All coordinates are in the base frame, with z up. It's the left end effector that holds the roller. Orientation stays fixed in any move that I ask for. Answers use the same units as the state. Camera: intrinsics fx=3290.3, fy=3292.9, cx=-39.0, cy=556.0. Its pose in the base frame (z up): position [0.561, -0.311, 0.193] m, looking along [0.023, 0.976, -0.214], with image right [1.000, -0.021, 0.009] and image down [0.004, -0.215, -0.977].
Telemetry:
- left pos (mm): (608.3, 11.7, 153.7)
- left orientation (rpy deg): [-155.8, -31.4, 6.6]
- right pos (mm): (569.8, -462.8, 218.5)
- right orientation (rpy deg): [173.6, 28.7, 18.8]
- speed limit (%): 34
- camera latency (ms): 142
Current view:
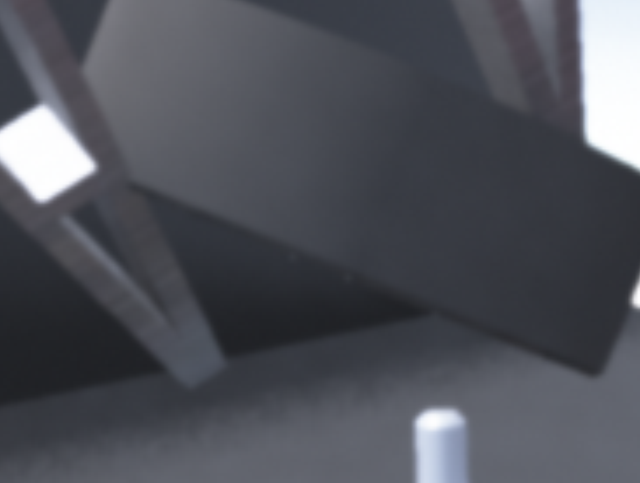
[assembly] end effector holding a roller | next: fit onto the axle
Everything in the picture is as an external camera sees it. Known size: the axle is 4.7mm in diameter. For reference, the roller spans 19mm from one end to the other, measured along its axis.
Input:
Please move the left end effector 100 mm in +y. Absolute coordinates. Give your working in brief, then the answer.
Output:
Now at (608.3, 11.7, 153.7)
Move by (0.0, 100.0, 0.0)
x: 608.3 + 0.0 = 608.3
y: 11.7 + 100.0 = 111.7
z: 153.7 + 0.0 = 153.7
Answer: (608.3, 111.7, 153.7)
